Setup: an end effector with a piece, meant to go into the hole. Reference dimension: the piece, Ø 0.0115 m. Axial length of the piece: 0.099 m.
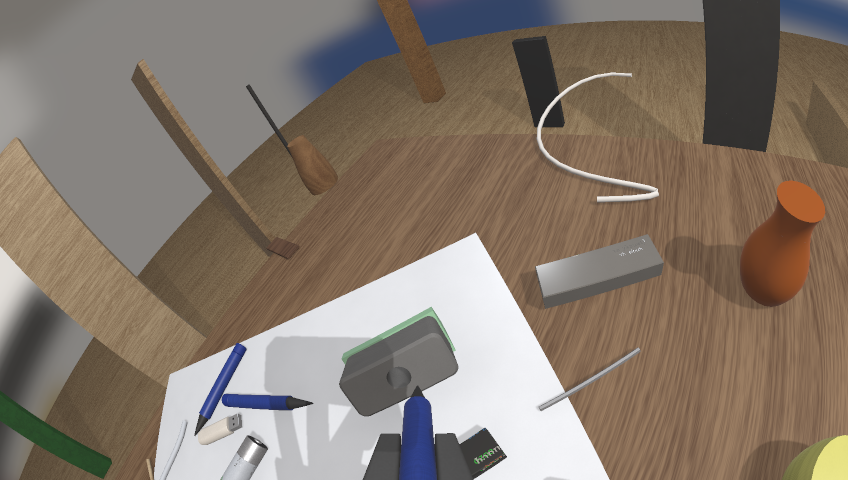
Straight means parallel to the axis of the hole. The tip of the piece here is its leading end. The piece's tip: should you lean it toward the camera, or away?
toward
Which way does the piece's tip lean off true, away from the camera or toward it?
Away
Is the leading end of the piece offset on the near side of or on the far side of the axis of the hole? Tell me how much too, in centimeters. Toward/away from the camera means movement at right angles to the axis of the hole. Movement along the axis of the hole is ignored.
Near side, 0.70 cm
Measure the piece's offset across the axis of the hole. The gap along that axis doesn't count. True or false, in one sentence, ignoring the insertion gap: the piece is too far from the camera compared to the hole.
False, it is not too far from the camera.
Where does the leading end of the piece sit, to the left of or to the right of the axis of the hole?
Right
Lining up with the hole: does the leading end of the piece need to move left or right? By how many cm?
Left, 0.93 cm
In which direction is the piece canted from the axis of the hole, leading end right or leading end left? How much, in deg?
Right, 3°
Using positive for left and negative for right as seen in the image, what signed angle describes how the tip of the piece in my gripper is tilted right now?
-3°
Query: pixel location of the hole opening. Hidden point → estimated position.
[398, 377]
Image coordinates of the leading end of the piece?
[417, 386]
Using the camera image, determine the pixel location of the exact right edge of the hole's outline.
[411, 377]
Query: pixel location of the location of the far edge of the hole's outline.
[399, 388]
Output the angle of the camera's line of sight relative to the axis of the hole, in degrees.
27°
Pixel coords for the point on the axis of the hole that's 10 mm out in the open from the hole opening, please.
[398, 386]
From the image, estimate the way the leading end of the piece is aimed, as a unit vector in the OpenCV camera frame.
[-0.02, -0.03, 1.00]
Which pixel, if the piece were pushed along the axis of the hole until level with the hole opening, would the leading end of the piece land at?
[415, 365]
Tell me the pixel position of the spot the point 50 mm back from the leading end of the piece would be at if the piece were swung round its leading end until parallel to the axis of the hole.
[424, 450]
